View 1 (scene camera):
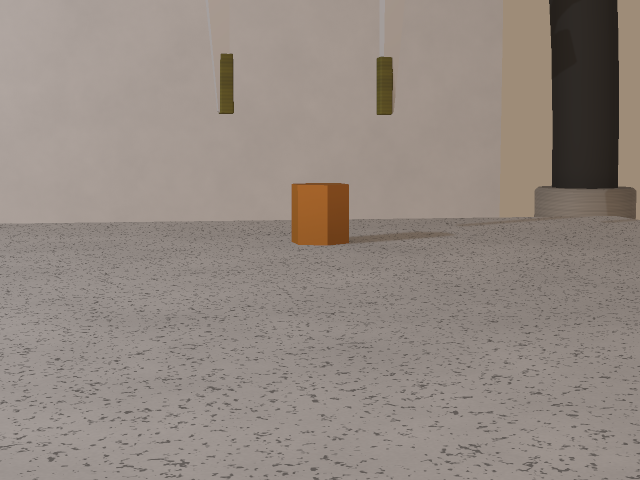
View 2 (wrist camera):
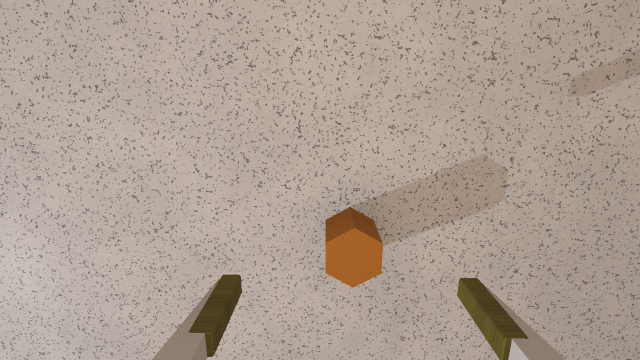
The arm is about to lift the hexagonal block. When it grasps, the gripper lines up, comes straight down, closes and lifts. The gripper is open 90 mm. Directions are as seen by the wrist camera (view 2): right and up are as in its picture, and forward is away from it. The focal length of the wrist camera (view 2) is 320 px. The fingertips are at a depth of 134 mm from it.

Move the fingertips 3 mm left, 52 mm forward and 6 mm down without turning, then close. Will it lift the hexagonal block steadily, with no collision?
Yes.

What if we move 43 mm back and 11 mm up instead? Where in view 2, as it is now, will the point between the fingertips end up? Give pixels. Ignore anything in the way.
[362, 296]
